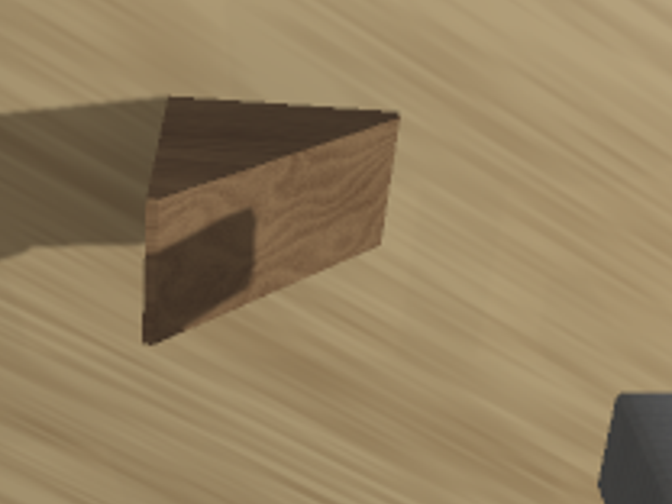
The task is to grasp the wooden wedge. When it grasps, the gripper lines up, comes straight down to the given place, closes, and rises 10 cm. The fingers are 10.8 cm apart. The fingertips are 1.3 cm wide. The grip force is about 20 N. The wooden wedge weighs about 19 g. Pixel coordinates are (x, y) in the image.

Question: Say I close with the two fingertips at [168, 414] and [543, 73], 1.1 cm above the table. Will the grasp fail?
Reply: Yes.
